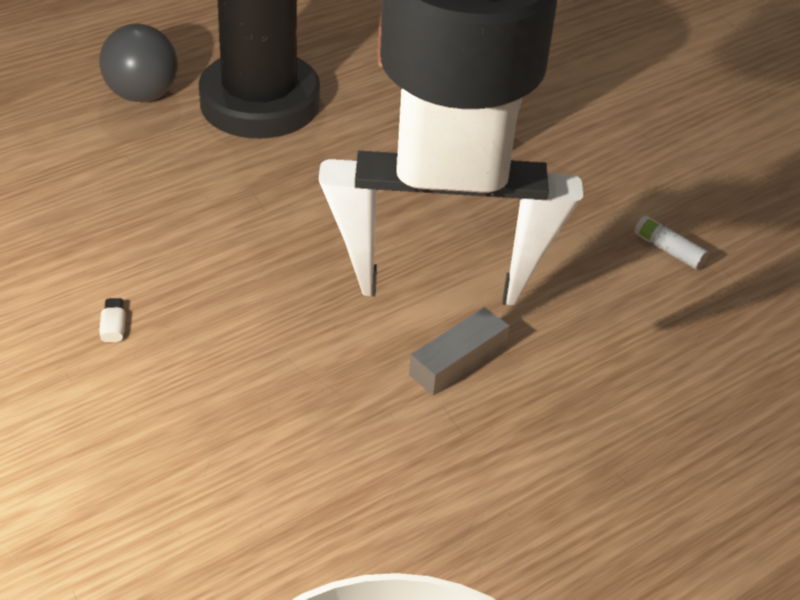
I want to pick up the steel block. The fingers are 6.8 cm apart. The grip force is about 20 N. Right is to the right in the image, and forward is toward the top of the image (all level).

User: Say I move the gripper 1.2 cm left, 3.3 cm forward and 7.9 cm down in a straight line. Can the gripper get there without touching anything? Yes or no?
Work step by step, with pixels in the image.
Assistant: Path of the gripper's tip: (439, 297) to (407, 351)
Height above the table: 8.4 cm to 0.5 cm
After 7.2 cm, a finger hits the steel block at (472, 344).
Answer: No
